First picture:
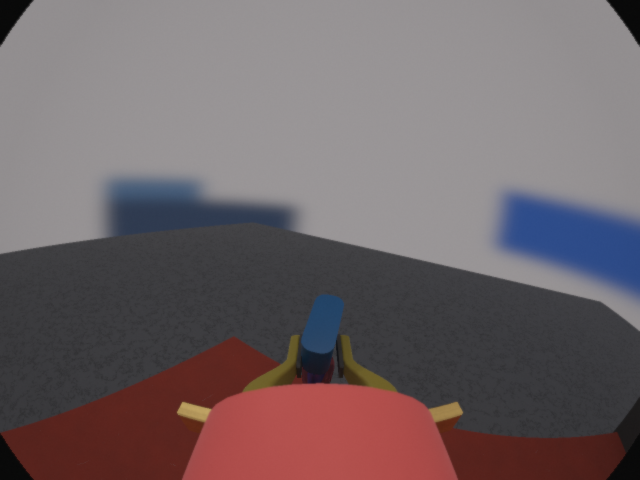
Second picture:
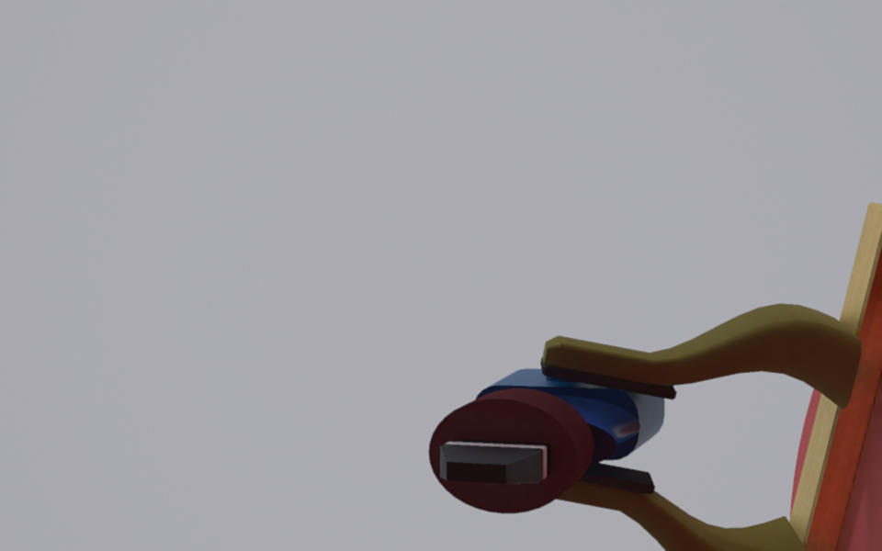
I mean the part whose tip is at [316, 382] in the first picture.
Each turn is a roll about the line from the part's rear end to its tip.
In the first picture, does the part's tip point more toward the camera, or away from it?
Away
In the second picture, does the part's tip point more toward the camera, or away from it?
Toward
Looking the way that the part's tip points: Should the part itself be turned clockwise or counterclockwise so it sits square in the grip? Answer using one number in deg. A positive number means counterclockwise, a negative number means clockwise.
13
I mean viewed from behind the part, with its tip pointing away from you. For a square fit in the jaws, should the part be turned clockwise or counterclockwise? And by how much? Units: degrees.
Counterclockwise, 13°
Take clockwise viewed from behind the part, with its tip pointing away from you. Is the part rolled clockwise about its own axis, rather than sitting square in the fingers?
Yes
